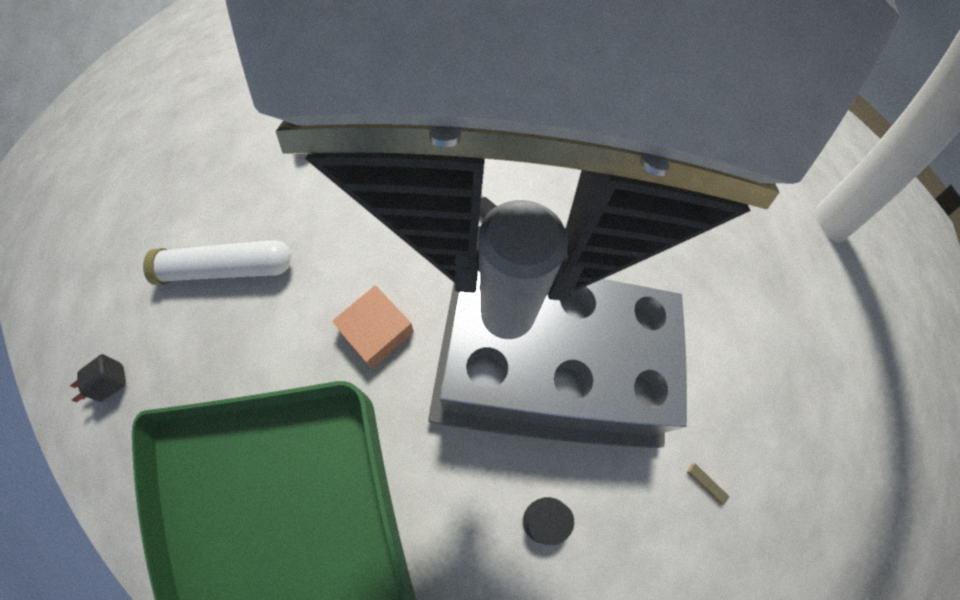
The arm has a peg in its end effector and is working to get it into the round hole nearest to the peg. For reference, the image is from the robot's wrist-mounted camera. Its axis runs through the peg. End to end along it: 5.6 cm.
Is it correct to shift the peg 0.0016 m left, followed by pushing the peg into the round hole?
No. Tilt the peg's top 7 degrees away from the camera, pivoting on its tip. Then make that move, and guide it straight in.
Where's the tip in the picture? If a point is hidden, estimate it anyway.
(507, 314)
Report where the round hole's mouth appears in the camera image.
(487, 367)
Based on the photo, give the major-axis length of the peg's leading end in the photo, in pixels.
43 px
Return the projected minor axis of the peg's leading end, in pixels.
41 px
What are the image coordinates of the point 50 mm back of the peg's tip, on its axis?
(521, 246)
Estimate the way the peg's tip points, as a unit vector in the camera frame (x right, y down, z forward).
[0.00, 0.31, 0.95]
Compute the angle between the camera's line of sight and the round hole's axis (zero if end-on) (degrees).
15 degrees
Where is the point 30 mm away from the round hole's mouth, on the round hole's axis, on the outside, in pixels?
(492, 349)
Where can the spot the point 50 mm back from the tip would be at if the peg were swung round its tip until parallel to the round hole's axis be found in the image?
(535, 227)
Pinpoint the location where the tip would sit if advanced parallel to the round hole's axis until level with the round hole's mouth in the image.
(490, 366)
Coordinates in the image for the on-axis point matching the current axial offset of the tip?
(502, 314)
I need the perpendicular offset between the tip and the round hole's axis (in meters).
0.0017 m
